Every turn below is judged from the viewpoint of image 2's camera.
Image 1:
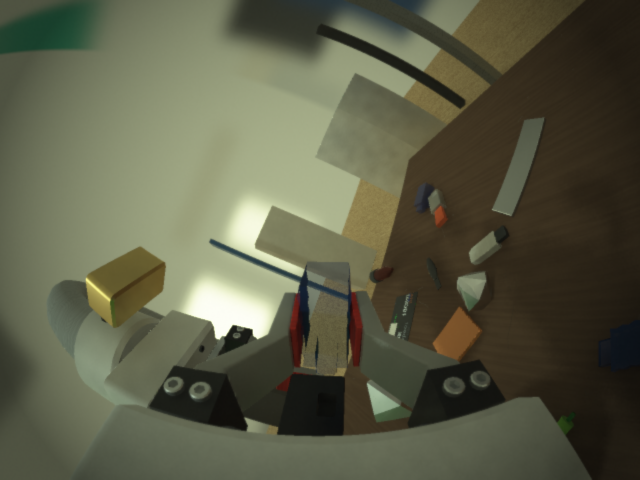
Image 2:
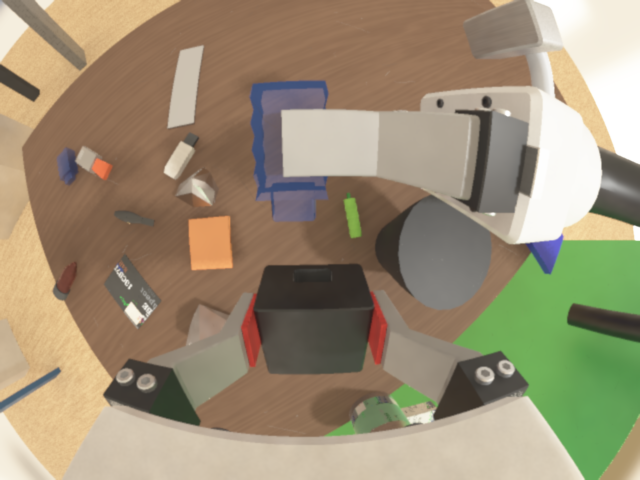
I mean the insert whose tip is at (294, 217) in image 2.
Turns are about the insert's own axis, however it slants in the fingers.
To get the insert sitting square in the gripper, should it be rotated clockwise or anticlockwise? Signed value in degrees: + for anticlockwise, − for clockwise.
4
